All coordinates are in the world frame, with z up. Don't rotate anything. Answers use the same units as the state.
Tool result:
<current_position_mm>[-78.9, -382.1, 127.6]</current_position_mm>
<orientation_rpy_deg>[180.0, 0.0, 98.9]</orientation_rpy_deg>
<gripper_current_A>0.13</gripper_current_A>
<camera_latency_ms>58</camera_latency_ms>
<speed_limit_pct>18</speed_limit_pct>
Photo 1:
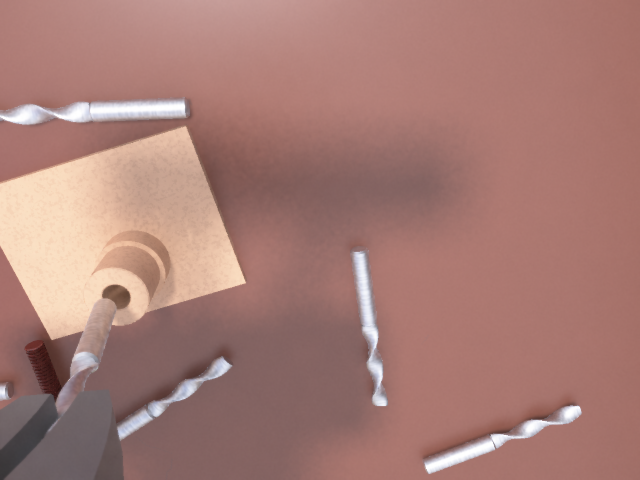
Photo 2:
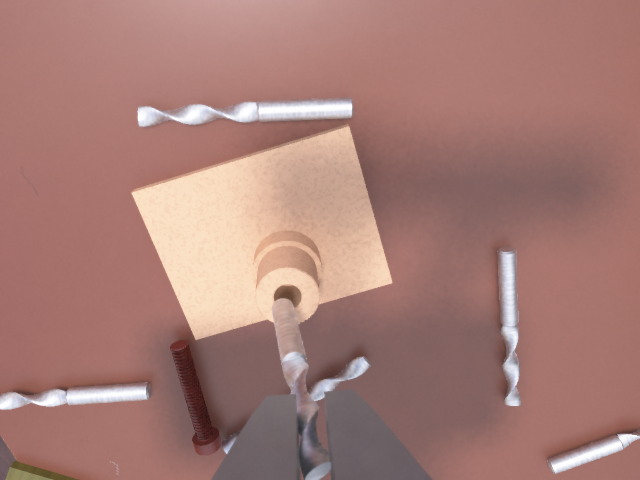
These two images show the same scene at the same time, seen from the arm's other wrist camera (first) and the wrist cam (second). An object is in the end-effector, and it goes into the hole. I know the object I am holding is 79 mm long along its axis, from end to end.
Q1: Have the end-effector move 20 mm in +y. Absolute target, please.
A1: [-78.9, -362.1, 127.6]
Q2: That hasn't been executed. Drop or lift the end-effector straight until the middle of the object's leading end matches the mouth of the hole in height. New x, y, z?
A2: [-78.9, -382.1, 120.6]
